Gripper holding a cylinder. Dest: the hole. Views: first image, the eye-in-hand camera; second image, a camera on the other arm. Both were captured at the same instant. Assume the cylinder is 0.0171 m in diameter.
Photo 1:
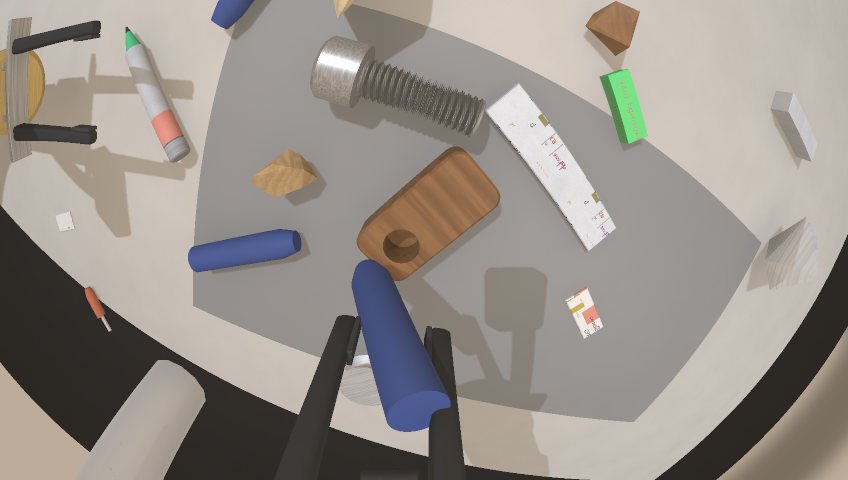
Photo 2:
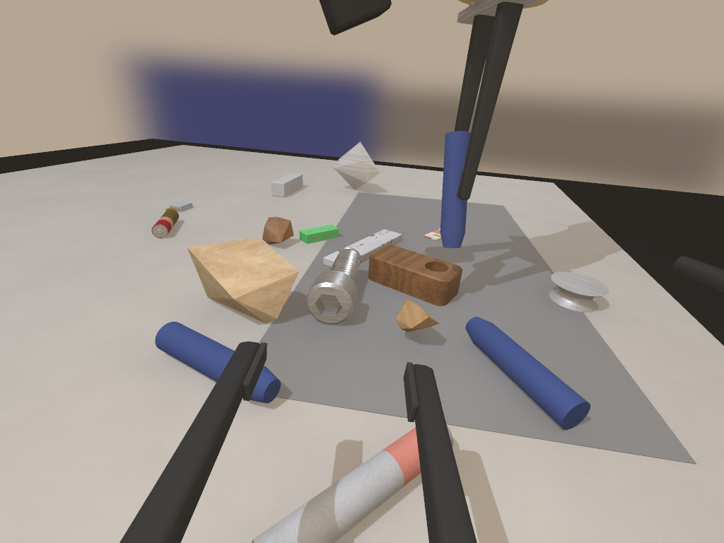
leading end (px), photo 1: [368, 271]
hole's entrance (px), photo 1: [401, 246]
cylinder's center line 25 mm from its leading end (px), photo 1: [378, 303]
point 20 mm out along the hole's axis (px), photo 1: [398, 265]
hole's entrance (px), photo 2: [436, 266]
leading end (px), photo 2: [451, 247]
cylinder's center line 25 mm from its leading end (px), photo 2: [453, 211]
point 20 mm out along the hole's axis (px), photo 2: [440, 242]
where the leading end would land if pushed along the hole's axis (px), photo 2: [446, 274]
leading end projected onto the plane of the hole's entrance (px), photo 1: [374, 251]
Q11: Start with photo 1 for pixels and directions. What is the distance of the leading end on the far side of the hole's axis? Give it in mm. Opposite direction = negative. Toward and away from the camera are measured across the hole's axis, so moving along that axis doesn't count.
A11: +6
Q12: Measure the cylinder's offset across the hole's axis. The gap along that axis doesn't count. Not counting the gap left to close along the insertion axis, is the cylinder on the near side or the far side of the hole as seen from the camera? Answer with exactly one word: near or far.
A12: far
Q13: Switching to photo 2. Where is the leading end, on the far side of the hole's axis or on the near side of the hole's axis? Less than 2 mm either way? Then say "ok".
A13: near side
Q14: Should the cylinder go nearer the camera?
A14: No
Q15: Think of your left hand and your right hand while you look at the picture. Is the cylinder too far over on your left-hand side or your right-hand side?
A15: It's too far over on the right-hand side.
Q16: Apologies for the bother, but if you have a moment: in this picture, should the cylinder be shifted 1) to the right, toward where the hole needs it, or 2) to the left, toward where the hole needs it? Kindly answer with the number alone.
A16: 2
